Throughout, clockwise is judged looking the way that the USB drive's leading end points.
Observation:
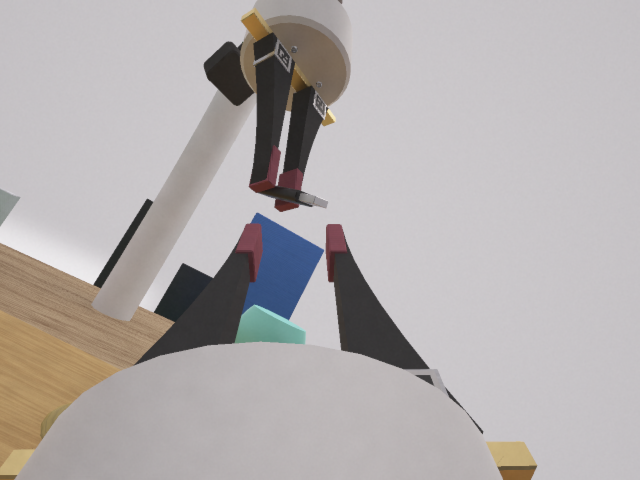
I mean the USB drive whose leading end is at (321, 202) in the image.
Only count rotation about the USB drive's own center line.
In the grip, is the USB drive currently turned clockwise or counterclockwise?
Clockwise
